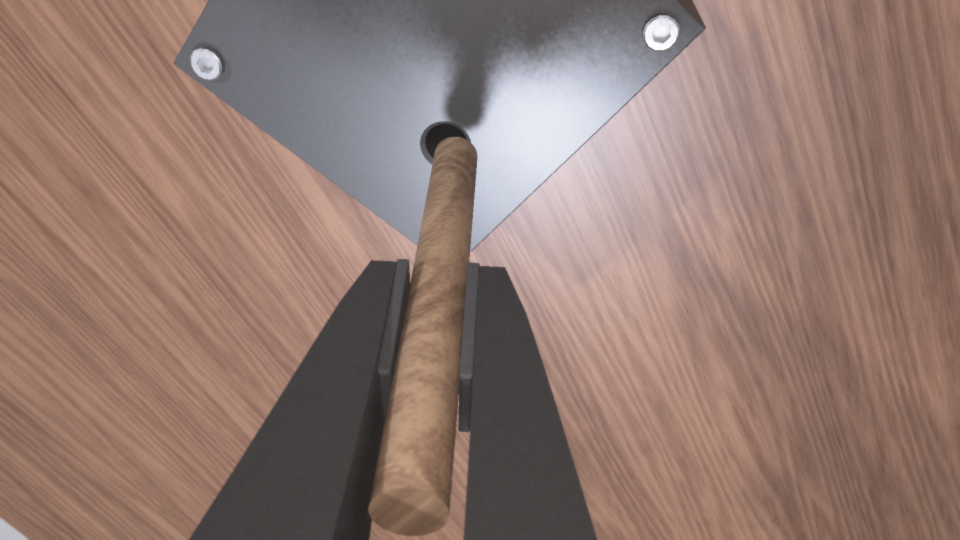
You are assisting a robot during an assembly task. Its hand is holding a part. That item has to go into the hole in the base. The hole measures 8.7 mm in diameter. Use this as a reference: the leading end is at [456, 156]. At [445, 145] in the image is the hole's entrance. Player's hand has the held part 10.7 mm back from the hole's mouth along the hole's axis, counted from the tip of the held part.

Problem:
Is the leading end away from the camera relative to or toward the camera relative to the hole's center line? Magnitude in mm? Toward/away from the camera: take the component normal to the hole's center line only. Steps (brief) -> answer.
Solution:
Leading end at [456, 156], hole at [445, 145]
Gap along the axis ≈ 10.7 mm
Pushed straight in, it lands at [464, 132]
Its miss has a component of 18.9 px toward the camera
Scale that way ≈ 4.61 px/mm
Offset = 18.9 / 4.61 = 4.1 mm
Final answer: toward, 4.1 mm
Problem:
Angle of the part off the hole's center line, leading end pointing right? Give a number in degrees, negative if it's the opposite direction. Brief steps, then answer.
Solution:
Leading end at [456, 156]
50 mm back along its center line: [431, 341]
If it were straight, that would be at [396, 331]
The difference has a component of 36.2 px right
At about 7.95 px/mm, that's 36.2 / 7.95 = 4.6 mm
Its back end leans asin(4.6 / 50) = 5° that way, so its leading end points left
Final answer: -5
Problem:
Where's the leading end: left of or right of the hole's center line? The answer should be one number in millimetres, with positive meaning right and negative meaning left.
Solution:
2.5
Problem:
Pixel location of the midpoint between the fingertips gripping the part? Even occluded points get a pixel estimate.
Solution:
[438, 289]
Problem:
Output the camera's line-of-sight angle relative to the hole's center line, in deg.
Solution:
27°
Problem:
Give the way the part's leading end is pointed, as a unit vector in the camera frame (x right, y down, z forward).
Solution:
[0.03, -0.60, 0.80]
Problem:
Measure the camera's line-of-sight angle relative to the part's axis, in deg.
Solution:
28°
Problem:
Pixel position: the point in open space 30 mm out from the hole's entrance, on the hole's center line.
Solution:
[416, 223]
